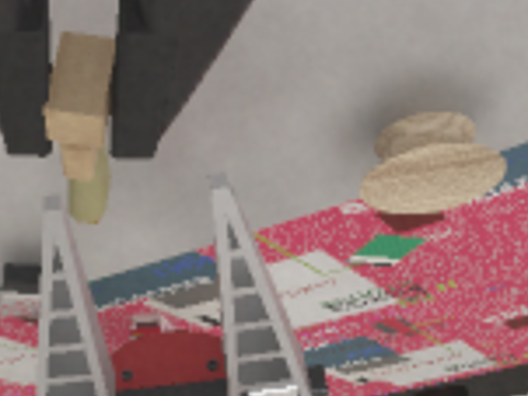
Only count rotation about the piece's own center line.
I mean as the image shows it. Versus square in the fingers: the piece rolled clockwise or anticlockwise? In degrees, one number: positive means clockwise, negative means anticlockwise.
+9.5
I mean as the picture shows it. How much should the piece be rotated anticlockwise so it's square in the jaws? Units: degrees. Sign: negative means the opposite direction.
+9.5
